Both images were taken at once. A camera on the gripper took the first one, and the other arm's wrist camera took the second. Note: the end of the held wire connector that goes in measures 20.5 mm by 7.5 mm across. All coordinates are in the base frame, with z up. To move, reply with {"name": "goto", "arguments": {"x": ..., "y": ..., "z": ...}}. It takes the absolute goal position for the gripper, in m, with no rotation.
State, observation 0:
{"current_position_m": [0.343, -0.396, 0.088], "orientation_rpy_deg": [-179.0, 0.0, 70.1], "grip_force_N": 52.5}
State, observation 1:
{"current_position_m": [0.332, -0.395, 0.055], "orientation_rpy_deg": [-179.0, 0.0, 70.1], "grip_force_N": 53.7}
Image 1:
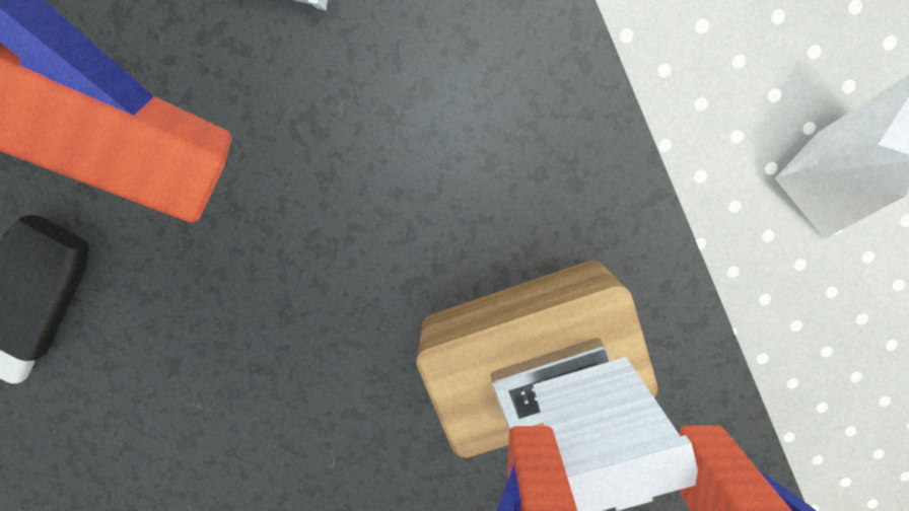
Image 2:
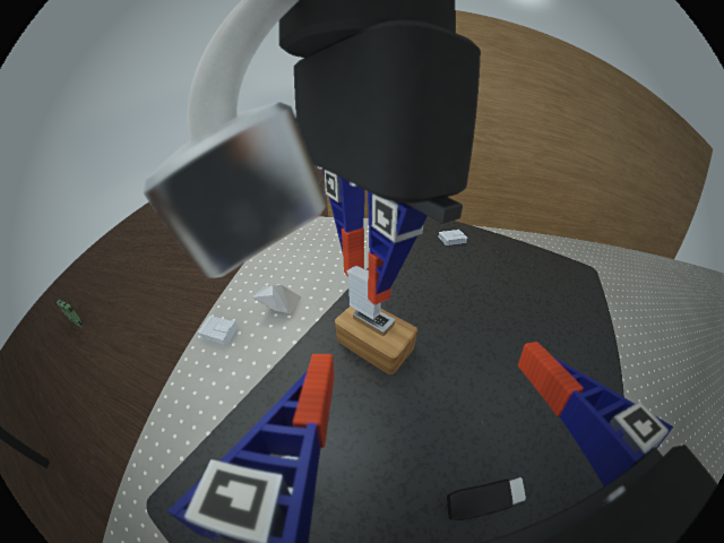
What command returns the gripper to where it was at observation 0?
{"name": "goto", "arguments": {"x": 0.343, "y": -0.396, "z": 0.088}}

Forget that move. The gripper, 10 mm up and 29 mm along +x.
{"name": "goto", "arguments": {"x": 0.361, "y": -0.395, "z": 0.065}}
